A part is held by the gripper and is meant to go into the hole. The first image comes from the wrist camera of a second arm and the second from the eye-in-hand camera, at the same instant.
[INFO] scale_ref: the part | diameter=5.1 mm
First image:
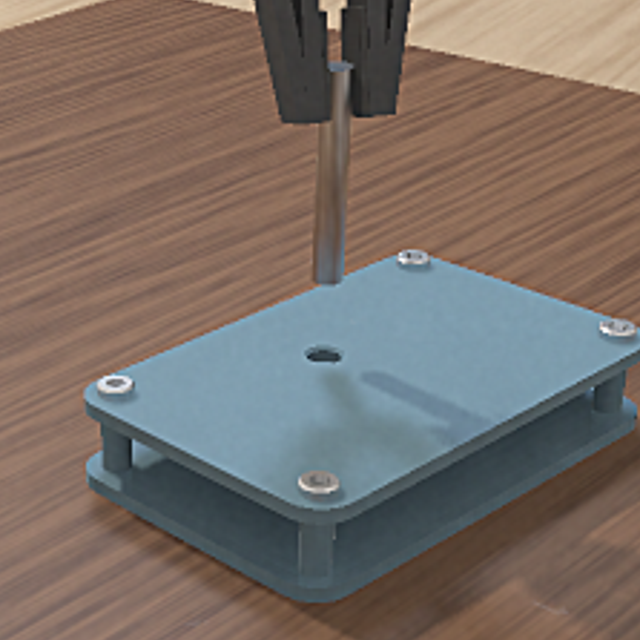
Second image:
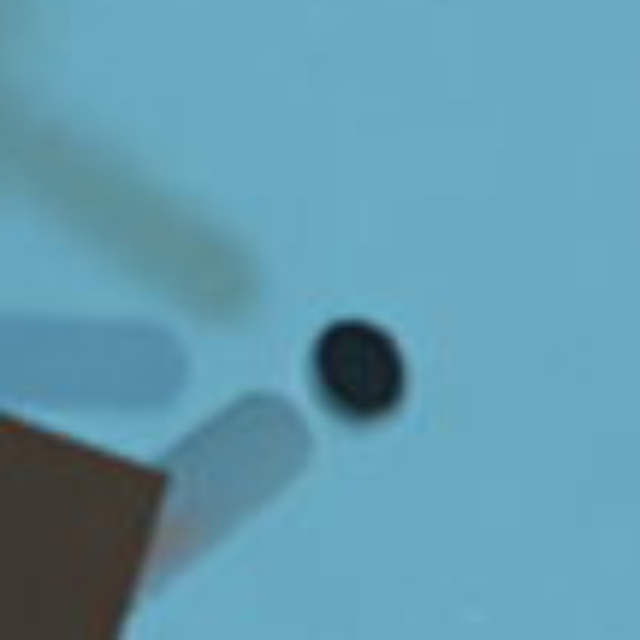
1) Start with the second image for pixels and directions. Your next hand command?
It's lined up and straight, so push it straight in.
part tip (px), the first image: (327, 279)
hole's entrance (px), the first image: (324, 354)
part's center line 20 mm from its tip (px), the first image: (332, 160)
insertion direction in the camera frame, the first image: [0.03, 0.86, 0.51]
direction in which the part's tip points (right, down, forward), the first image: [0.04, 0.86, 0.51]
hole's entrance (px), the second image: (349, 374)
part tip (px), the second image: (263, 441)
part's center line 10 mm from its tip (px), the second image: (189, 499)
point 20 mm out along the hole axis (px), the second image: (213, 481)
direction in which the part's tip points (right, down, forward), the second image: [0.23, -0.15, 0.96]
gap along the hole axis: 13.5 mm
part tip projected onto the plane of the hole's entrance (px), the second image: (352, 372)
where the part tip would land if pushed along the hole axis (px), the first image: (323, 354)
